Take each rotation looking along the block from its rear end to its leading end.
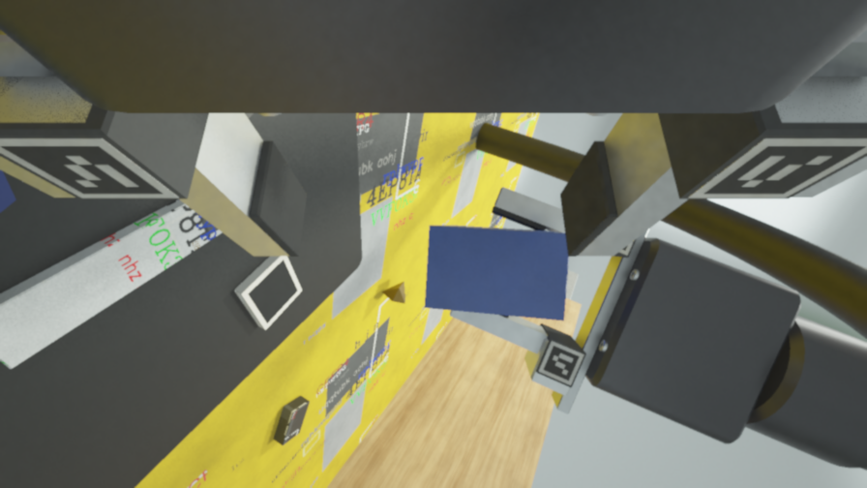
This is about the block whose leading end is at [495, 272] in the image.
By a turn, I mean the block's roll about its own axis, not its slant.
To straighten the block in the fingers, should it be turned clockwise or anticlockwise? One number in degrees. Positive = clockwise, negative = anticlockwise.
-18.3

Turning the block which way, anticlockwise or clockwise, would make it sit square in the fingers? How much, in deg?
anticlockwise, 18.3 degrees
